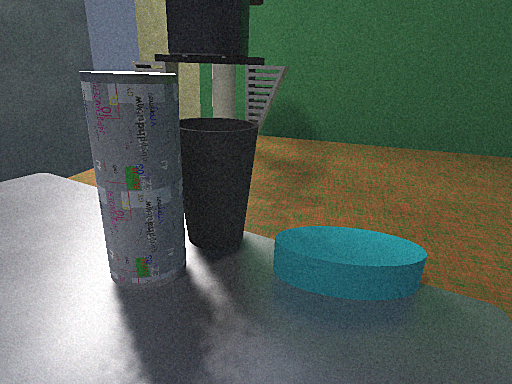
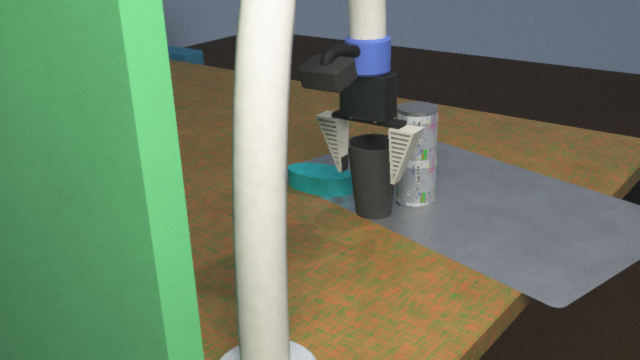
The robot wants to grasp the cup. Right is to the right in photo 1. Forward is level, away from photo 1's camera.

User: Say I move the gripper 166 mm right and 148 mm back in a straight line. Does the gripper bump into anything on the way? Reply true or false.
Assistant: true
